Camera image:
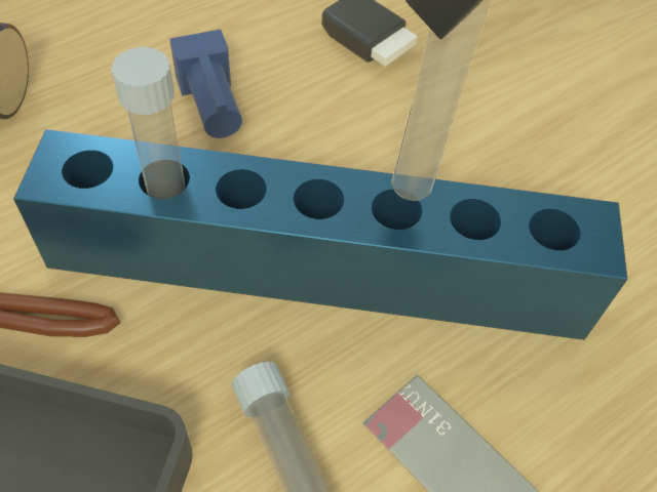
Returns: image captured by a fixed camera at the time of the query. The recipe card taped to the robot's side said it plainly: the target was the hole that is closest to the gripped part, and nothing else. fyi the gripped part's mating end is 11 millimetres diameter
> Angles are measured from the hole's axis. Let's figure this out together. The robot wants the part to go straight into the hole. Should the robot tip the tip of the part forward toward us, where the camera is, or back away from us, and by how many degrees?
Back away from us, 5.7 degrees.
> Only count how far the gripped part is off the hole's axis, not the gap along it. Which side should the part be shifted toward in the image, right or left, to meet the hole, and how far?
Left, 2.6 mm
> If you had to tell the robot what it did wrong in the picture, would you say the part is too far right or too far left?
I'd say it's too far right.
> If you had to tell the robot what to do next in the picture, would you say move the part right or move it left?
I'd say move it left.
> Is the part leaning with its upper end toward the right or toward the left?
Its upper end is leaning toward the right.
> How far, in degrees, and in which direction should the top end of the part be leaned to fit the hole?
2.5° to the left
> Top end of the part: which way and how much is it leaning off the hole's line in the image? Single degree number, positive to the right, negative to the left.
2.5°
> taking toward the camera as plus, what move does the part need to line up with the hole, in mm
-0.8 mm
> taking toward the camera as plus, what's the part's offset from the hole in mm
+0.8 mm
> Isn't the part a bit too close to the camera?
Yes
